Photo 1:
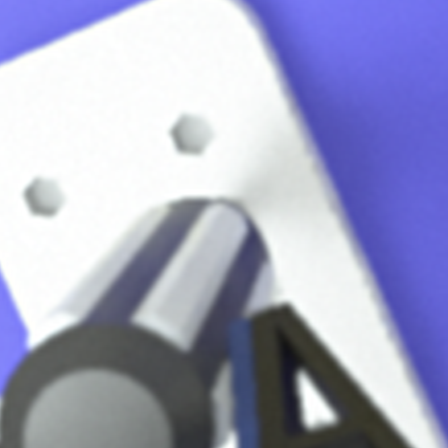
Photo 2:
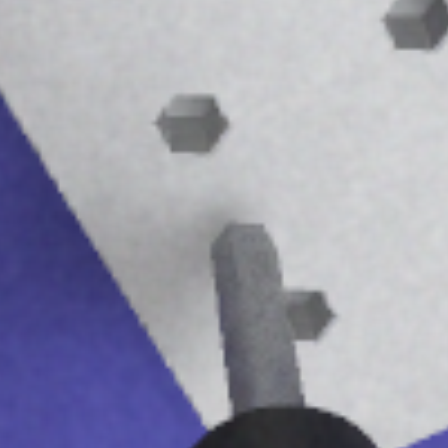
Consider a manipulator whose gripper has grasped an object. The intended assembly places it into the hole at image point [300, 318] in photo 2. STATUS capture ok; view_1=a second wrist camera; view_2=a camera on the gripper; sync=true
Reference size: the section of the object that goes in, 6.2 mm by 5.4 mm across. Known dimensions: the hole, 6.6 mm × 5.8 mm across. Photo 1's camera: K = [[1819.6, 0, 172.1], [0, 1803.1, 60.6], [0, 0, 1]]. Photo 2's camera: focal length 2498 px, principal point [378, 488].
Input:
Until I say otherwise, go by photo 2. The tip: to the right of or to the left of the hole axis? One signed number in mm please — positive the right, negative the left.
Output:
-4.1

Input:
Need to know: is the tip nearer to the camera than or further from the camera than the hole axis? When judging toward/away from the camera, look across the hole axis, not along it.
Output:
nearer

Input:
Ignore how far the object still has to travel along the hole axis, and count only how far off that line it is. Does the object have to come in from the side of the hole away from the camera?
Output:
No
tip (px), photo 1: [228, 216]
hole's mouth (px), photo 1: [191, 134]
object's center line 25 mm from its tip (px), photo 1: [209, 249]
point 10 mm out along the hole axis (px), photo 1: [183, 143]
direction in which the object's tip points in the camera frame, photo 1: [0.12, -0.08, 0.99]
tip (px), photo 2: [243, 246]
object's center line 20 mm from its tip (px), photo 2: [262, 367]
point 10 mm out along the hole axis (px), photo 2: [310, 376]
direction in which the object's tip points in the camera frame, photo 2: [-0.12, -0.59, 0.80]
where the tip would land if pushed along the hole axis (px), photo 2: [240, 225]
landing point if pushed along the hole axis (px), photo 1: [230, 211]

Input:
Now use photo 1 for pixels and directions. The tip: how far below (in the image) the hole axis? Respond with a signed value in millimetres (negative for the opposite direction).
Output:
10.6

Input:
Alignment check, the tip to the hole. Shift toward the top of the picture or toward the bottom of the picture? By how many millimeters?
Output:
up, 10.6 mm
